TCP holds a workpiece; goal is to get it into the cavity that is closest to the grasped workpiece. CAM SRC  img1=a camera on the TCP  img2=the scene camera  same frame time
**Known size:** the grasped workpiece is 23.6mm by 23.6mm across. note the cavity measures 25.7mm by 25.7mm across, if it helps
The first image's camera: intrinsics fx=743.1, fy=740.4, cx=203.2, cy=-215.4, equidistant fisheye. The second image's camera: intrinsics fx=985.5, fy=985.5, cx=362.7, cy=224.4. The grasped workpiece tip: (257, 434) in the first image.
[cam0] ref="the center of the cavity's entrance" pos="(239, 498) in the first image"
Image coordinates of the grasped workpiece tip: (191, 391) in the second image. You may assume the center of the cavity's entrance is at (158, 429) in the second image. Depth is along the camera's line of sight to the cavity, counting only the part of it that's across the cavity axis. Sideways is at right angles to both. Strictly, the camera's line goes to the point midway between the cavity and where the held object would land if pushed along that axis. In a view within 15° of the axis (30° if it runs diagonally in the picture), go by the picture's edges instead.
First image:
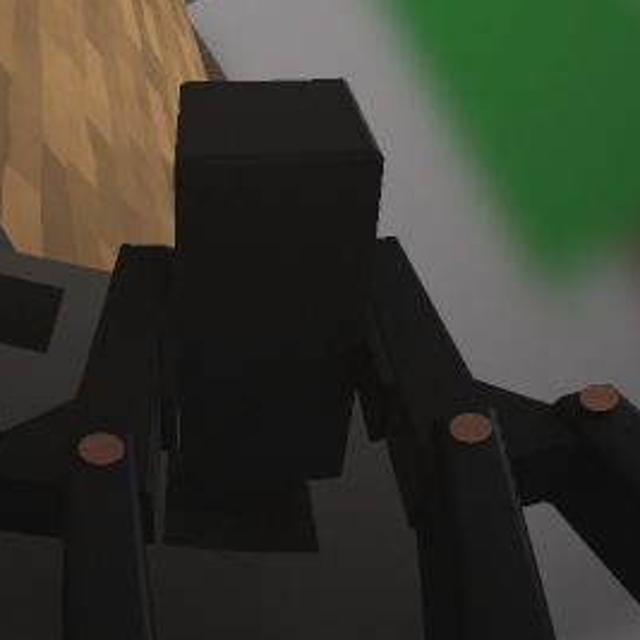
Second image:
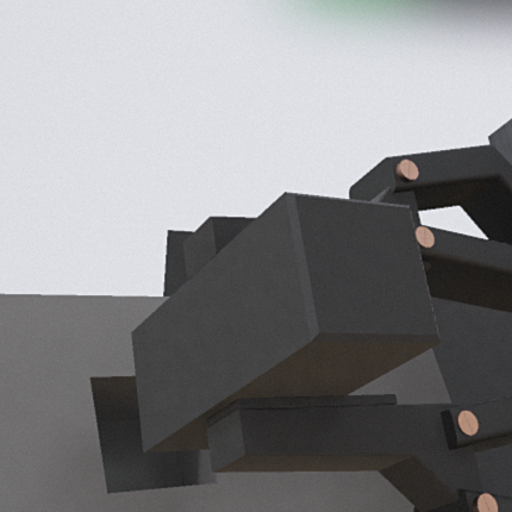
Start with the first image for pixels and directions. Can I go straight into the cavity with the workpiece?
Not yet. Tilt the workpiece's back end 9° right and 5° away from the camera, pivoting on its tip. Shift the workpiece 0.0010 m right. Then push it straight in.
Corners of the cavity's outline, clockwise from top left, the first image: (168, 443), (303, 454), (320, 553), (163, 545)
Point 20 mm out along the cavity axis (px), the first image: (264, 432)
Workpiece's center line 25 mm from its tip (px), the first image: (262, 332)
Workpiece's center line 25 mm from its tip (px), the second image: (250, 349)
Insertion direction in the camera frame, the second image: [-0.47, 0.58, 0.67]
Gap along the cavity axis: 0.0194 m
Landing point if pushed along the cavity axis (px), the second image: (159, 434)
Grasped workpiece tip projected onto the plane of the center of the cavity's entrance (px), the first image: (233, 498)
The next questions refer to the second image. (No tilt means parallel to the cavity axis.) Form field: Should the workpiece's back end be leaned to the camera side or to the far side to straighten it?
The back end should be leaned 6° to the far side.
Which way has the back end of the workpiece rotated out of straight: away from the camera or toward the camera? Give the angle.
Toward the camera, 6°
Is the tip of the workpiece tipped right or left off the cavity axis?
Left
